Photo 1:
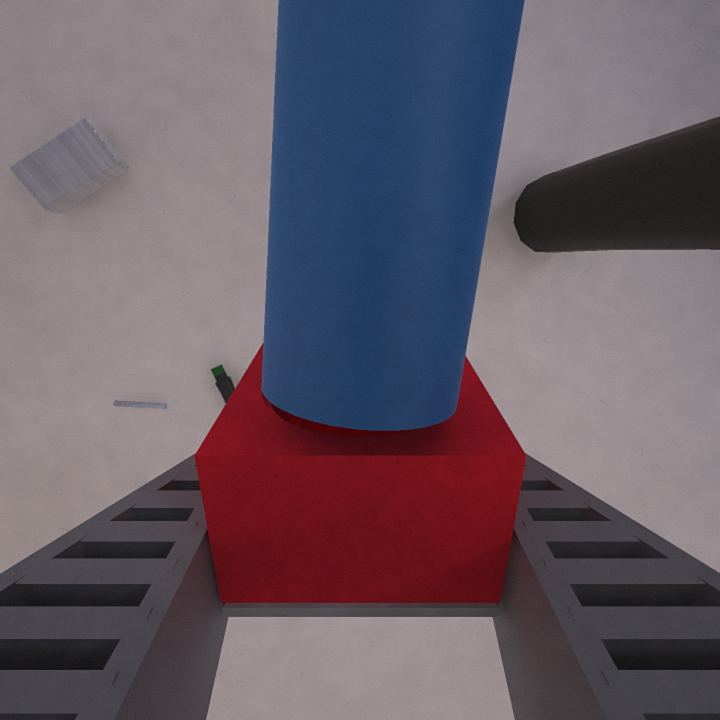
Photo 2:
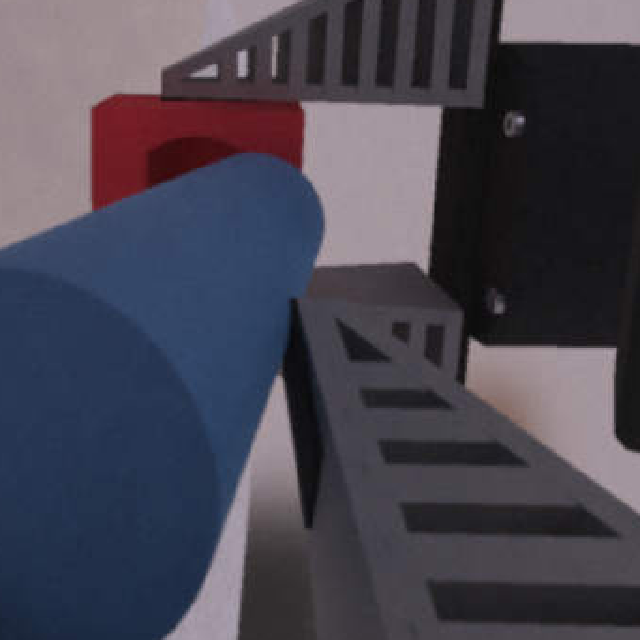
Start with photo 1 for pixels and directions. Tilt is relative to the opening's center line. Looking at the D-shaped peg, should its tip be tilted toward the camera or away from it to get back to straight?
away
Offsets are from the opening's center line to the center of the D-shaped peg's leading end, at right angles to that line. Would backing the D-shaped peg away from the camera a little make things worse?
No
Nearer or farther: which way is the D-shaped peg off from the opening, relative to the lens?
Nearer
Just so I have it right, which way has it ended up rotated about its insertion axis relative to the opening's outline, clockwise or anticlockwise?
Anticlockwise
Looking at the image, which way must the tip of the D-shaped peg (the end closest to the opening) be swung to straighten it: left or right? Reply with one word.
right
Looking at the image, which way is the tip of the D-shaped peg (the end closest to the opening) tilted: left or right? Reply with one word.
left
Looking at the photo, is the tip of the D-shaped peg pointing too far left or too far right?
It's pointing too far left.
